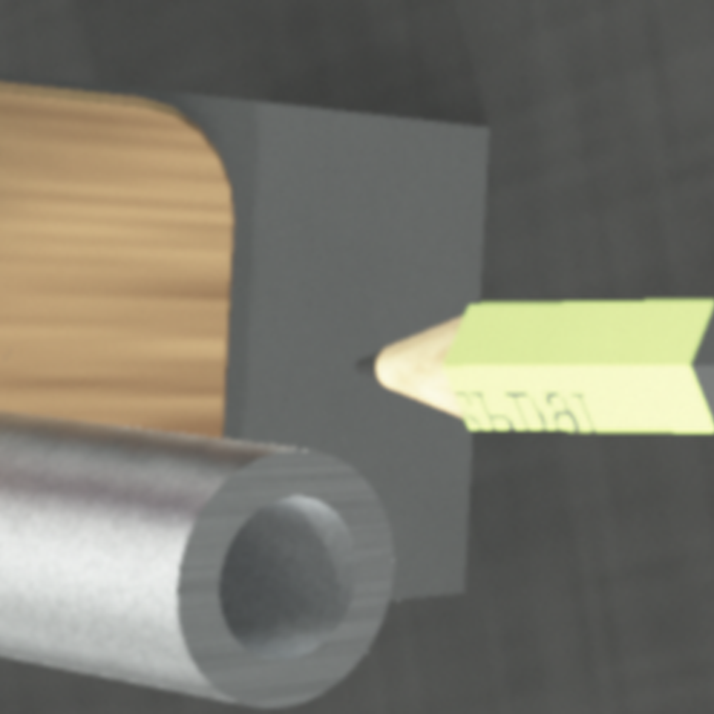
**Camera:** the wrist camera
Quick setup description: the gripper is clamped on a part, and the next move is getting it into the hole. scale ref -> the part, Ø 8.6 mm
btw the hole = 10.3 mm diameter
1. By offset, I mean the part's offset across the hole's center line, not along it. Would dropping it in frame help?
Yes

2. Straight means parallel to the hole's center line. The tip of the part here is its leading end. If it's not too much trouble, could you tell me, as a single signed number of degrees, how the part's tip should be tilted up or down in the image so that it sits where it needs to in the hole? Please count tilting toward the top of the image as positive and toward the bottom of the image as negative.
+4.3°

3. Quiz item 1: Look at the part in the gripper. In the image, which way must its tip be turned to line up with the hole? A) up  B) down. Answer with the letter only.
A

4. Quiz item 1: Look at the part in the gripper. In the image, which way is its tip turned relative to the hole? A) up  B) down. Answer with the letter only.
B

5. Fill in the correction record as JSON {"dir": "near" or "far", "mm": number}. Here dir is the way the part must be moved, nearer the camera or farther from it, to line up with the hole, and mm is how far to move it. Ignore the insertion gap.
{"dir": "near", "mm": 0.6}

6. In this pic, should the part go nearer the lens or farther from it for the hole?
Nearer

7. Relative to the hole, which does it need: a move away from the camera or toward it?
toward
